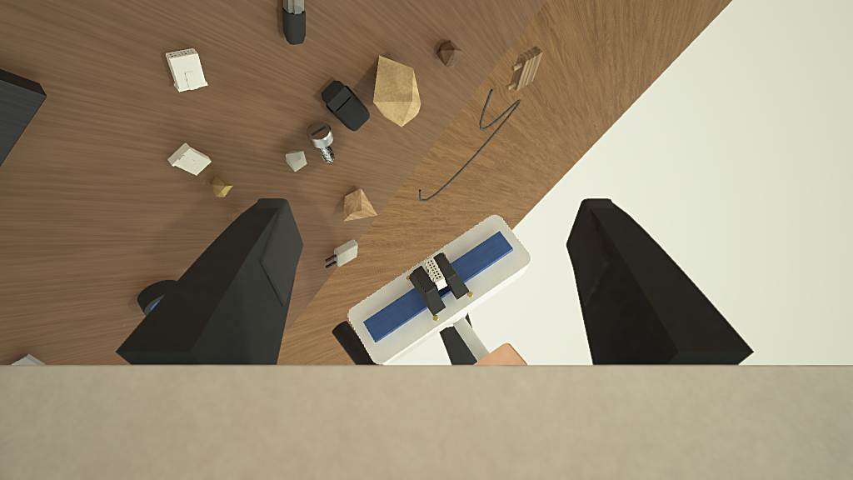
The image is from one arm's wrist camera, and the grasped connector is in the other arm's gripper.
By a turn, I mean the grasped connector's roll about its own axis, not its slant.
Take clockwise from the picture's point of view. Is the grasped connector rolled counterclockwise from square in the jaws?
no
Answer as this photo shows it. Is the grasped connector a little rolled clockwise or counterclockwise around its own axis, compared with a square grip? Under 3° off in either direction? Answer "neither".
clockwise
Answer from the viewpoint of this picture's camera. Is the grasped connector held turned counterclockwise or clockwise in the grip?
clockwise
